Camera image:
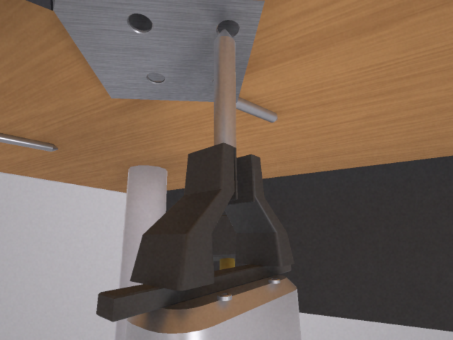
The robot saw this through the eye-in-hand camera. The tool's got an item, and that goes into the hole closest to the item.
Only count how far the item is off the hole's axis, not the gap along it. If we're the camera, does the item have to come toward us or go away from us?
away from us
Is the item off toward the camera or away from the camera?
toward the camera
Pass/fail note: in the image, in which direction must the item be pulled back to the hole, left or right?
Right
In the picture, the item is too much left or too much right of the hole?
Too much left
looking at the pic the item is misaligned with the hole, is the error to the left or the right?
to the left
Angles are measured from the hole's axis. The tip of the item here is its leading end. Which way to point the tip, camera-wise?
Away from the camera.
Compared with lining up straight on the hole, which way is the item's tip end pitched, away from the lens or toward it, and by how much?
Toward the lens, 8°
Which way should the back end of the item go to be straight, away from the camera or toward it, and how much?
Toward the camera, 8 degrees.
